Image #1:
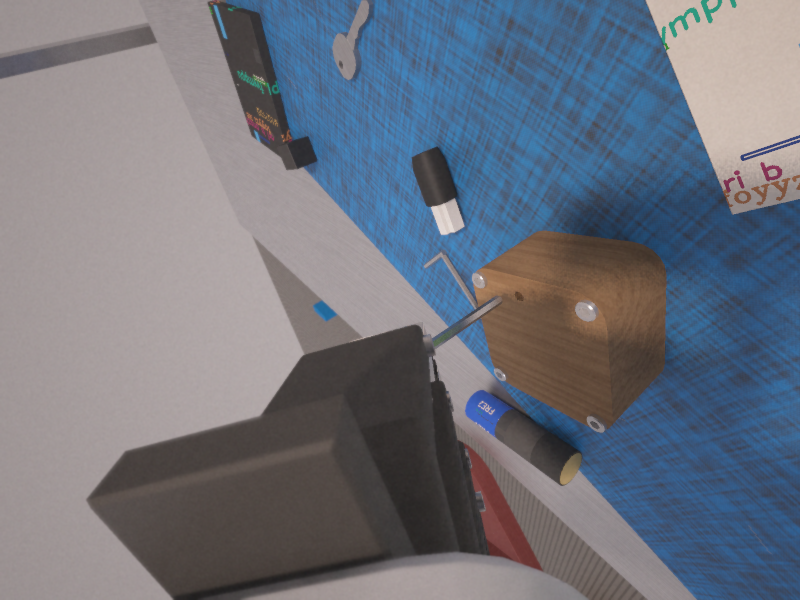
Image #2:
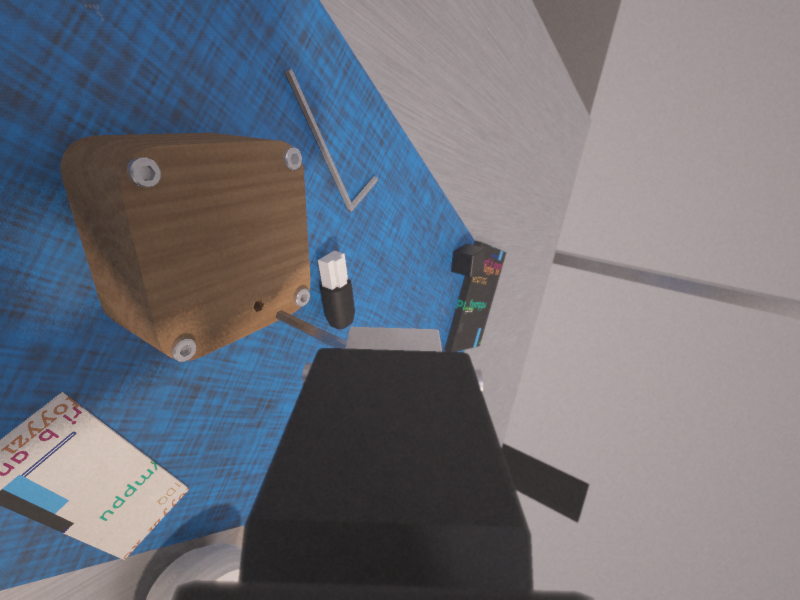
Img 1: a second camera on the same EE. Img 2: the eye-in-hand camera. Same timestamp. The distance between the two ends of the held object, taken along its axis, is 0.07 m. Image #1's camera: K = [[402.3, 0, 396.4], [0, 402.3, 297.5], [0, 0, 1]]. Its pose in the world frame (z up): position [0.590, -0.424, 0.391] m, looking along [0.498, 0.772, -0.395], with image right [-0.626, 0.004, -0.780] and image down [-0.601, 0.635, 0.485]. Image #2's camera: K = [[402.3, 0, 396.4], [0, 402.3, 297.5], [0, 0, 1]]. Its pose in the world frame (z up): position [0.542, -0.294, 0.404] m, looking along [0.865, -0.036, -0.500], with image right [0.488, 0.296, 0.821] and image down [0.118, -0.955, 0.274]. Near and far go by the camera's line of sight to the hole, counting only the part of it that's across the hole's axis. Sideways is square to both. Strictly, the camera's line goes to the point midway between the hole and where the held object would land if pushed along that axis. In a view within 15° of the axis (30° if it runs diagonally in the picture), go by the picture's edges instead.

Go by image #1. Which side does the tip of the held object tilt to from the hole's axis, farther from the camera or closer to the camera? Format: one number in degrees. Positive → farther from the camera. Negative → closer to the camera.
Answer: 1.5

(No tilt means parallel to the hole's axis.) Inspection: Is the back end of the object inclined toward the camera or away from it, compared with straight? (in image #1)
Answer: The back end is inclined 1.5° toward the camera.

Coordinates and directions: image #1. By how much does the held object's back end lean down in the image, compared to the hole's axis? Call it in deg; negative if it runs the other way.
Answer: -1.2

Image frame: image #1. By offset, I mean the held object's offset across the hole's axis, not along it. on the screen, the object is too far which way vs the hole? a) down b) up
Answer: b
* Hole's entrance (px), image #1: (518, 296)
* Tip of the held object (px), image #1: (499, 299)
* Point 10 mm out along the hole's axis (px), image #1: (499, 310)
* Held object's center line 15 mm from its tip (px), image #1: (469, 319)
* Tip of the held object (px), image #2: (279, 314)
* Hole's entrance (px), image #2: (259, 306)
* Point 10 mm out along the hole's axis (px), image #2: (279, 315)
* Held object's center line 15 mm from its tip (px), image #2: (312, 330)
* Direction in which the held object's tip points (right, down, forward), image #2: [-0.82, -0.31, 0.49]
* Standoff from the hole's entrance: 6.7 mm
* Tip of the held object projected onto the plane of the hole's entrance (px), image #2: (265, 308)
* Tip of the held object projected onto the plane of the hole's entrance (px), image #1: (512, 289)
